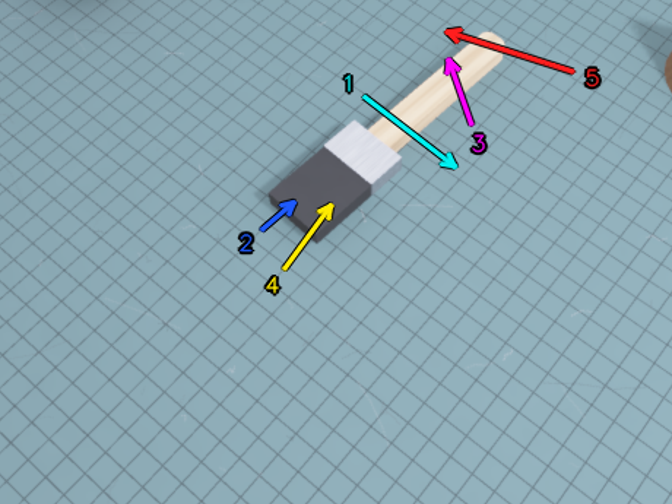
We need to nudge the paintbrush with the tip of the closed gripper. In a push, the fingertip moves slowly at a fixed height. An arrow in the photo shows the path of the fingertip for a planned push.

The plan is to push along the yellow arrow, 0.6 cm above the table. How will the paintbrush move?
It slides along with almost no turn.
